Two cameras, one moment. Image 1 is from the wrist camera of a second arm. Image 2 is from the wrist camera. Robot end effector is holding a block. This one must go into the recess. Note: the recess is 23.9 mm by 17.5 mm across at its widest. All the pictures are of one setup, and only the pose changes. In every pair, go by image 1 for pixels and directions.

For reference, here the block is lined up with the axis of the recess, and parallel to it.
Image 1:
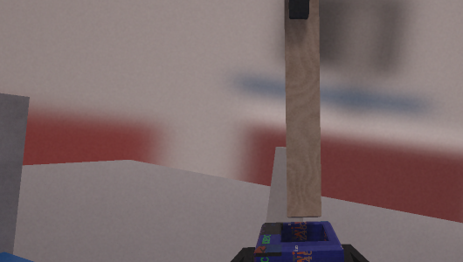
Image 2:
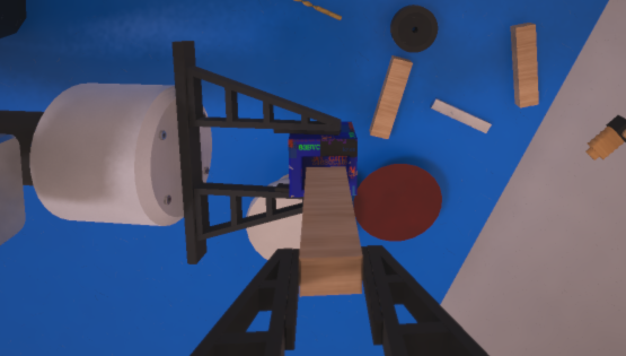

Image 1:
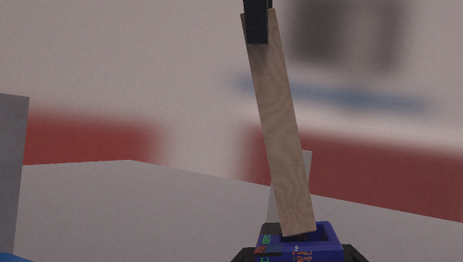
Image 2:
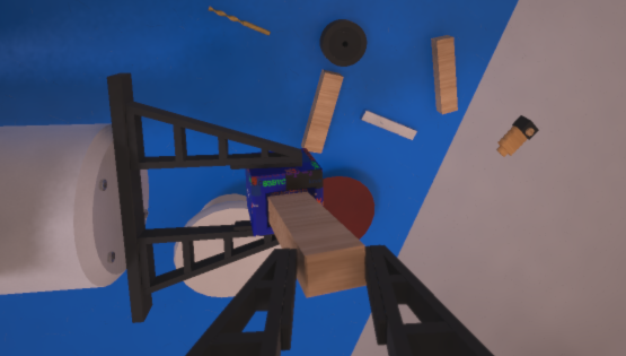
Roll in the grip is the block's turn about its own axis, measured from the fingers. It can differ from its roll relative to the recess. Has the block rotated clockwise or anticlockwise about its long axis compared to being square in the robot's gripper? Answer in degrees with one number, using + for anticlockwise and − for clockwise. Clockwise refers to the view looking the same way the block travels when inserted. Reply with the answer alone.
3
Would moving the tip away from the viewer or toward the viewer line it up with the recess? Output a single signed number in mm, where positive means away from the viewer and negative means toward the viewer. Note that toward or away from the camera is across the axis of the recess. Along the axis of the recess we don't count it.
2.1

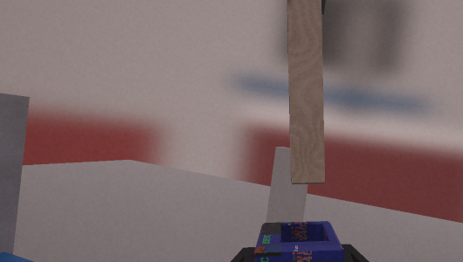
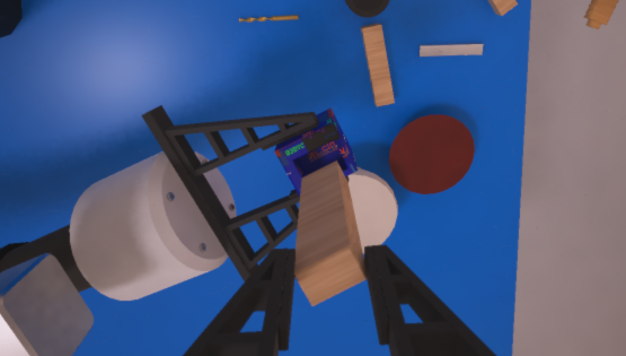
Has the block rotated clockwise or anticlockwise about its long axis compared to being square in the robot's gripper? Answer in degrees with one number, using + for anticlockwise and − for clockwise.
26
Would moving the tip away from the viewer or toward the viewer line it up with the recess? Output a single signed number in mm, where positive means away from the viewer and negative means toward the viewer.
-1.4

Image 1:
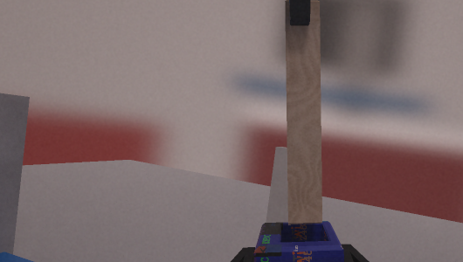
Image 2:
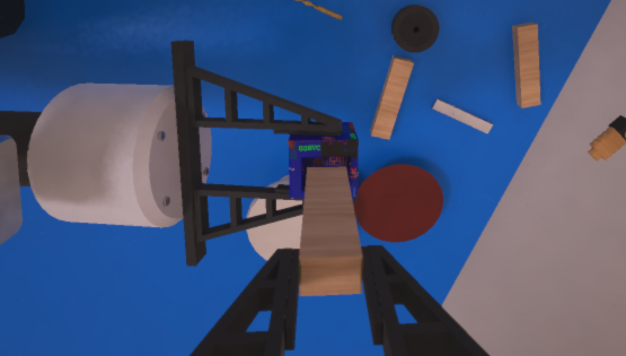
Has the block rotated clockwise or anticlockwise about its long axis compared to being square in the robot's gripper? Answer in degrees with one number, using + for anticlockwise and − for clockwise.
0
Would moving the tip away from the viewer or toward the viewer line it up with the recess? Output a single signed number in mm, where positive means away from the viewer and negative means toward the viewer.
-0.2

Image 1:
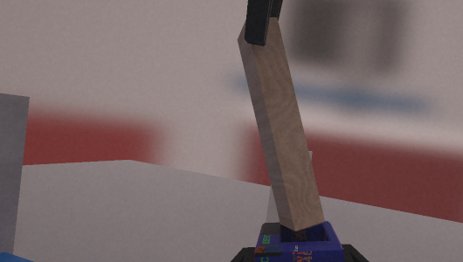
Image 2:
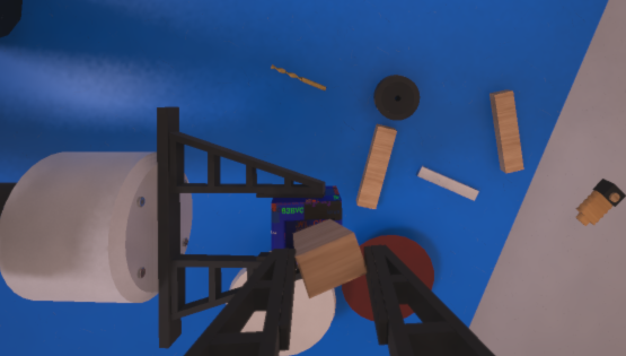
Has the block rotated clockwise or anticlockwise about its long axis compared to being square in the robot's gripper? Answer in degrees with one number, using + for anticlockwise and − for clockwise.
19
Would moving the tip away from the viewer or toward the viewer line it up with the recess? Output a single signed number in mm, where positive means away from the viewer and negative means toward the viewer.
-2.9
